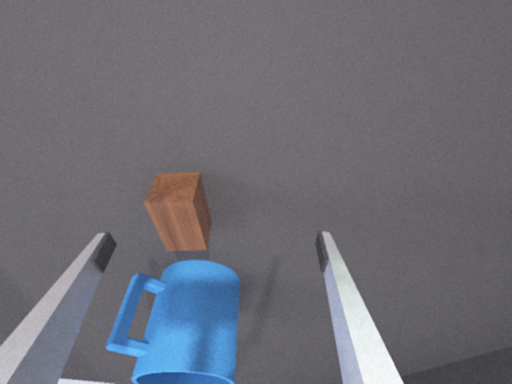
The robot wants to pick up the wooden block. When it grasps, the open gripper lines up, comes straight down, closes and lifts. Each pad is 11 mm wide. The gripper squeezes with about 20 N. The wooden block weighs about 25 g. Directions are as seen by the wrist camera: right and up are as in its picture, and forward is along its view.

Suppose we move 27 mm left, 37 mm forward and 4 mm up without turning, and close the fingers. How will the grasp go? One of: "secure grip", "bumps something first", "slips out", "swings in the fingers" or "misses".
secure grip
